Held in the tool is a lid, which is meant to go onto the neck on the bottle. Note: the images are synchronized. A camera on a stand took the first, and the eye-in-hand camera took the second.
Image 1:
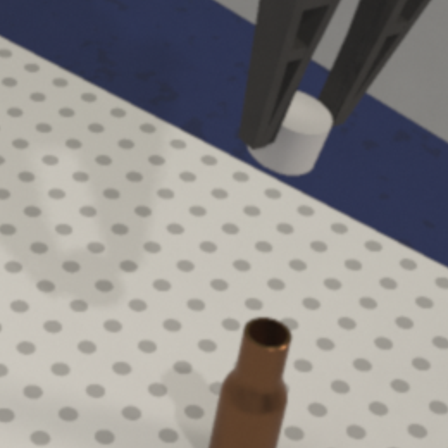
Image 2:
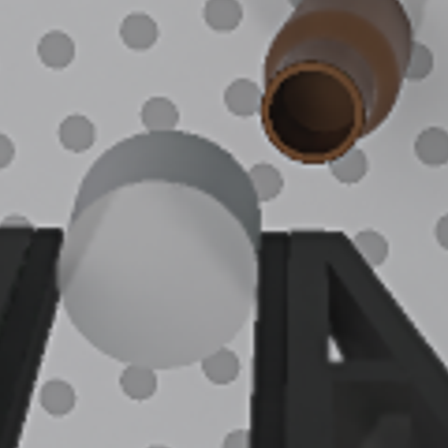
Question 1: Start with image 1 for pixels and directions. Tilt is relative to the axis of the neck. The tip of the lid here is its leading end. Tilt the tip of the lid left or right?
Right

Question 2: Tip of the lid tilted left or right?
Left

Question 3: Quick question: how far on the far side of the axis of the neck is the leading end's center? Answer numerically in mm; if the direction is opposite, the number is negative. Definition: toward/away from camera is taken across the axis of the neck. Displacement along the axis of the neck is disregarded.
-2.9

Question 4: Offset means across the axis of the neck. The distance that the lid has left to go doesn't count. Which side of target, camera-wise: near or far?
Near.

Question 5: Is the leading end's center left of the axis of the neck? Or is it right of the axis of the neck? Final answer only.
Left

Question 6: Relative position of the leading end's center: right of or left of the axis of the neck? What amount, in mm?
6.2 mm left
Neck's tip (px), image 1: [267, 332]
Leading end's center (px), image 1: [280, 152]
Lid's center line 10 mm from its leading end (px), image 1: [294, 119]
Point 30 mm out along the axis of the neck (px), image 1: [288, 240]
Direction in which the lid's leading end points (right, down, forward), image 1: [-0.25, 0.77, 0.59]
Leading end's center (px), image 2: [167, 217]
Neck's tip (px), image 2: [312, 112]
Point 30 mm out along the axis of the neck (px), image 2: [278, 177]
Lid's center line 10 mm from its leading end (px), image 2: [159, 264]
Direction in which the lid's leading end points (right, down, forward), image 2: [0.01, -0.20, 0.98]
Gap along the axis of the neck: 56.8 mm
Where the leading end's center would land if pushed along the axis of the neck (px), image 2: [259, 85]
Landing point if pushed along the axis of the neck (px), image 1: [241, 334]

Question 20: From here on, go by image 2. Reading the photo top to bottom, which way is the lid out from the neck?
Toward the top

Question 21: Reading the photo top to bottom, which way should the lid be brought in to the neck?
Toward the bottom
